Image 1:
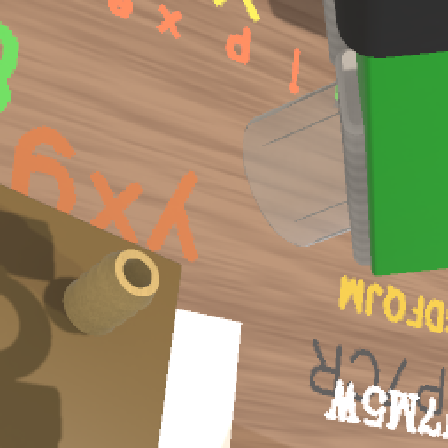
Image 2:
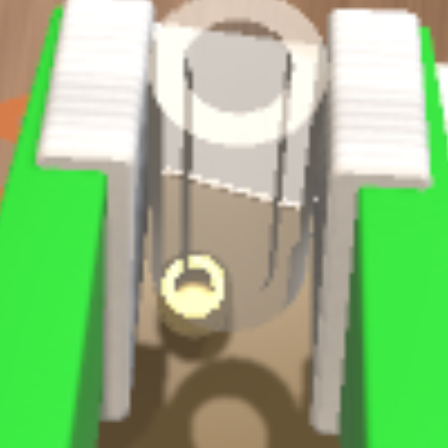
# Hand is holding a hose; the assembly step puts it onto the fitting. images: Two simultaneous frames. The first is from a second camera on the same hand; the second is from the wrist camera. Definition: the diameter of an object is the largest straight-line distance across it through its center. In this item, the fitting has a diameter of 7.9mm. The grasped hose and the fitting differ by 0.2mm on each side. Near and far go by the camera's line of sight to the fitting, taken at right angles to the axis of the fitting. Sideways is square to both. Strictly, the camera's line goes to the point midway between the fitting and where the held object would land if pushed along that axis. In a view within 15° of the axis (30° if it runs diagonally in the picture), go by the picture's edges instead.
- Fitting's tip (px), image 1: (137, 273)
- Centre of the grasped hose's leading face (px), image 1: (281, 182)
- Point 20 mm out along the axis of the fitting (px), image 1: (227, 206)
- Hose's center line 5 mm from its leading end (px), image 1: (322, 166)
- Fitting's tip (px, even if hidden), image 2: (194, 286)
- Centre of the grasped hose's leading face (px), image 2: (227, 260)
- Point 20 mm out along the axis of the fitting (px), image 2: (194, 260)
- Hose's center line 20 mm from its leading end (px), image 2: (233, 152)
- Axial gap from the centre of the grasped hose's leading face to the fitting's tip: 32 mm
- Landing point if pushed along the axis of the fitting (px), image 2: (223, 300)
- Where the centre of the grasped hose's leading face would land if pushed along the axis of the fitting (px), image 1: (129, 293)

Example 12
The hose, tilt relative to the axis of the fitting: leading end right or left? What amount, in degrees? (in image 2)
Left, 1 degree

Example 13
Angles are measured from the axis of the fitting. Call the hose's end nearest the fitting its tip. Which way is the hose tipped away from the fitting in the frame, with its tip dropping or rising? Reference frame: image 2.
dropping

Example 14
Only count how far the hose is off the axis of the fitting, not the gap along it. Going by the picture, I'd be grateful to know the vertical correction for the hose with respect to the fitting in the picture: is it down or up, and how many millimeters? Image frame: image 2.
Up, 2 mm

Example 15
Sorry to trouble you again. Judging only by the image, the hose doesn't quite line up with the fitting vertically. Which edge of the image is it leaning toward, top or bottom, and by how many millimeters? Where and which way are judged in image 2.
Bottom, 2 mm

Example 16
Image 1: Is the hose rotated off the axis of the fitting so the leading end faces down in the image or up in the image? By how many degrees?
Up, 12 degrees

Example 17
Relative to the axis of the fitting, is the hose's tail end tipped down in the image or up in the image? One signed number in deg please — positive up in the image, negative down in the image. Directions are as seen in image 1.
-12

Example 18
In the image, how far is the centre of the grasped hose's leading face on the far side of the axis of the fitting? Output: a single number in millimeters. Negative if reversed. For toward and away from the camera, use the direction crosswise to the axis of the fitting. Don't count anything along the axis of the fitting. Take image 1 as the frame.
-3

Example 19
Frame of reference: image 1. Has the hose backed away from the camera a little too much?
No
